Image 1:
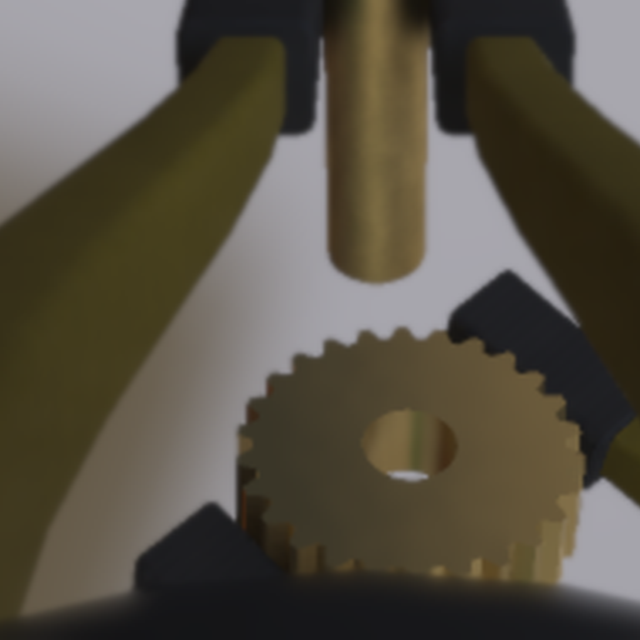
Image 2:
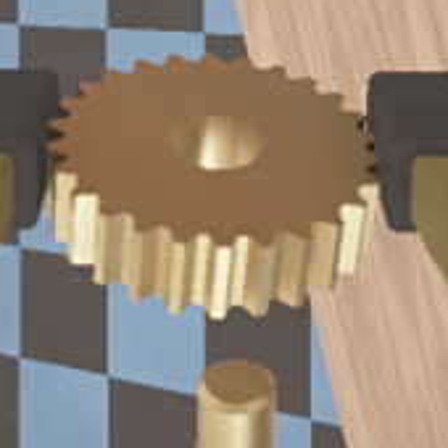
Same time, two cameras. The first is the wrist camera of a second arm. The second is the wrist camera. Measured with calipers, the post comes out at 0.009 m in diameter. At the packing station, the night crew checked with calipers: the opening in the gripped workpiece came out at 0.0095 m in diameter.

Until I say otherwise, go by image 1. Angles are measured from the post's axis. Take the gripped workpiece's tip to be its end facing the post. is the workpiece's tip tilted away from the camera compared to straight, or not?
yes

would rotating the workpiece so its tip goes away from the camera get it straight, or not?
no

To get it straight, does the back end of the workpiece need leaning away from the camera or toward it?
Away from the camera

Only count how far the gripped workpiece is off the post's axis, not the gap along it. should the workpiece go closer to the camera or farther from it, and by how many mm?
closer to the camera, 1 mm

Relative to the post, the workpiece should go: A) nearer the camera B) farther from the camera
A

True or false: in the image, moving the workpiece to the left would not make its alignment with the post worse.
True

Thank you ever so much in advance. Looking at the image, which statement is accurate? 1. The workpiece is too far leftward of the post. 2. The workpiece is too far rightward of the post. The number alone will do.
2

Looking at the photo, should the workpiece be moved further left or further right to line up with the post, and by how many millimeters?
Further left, 3 mm

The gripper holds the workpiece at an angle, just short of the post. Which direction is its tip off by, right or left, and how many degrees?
Right, 2 degrees

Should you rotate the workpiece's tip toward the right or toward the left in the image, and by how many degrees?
Toward the left, 2°
